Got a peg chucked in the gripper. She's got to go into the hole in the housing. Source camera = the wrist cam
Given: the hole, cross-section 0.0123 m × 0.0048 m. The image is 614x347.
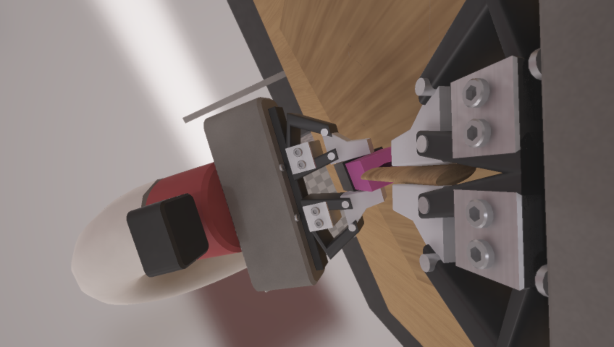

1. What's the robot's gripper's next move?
Move the peg 2.5 mm toward the top of the picture and 10.7 mm away from the viewer. Then slide it straight in.
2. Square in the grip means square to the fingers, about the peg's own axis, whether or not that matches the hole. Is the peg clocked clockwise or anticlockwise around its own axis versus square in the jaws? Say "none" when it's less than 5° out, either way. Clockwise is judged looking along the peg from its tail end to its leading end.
anticlockwise
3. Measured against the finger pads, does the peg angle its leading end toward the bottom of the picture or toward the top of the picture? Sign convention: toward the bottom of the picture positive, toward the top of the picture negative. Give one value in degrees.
-1
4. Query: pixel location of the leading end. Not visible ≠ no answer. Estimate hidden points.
(371, 173)
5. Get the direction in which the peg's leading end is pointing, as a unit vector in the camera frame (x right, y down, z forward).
[-0.10, -0.01, 0.99]
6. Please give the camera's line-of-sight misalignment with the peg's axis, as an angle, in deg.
17
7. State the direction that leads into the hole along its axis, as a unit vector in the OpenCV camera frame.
[-0.08, 0.01, 1.00]
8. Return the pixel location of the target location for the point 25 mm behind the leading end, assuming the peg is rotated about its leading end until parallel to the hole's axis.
(389, 172)
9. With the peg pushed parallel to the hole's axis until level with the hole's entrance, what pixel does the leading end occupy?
(367, 173)
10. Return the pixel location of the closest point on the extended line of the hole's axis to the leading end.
(392, 166)
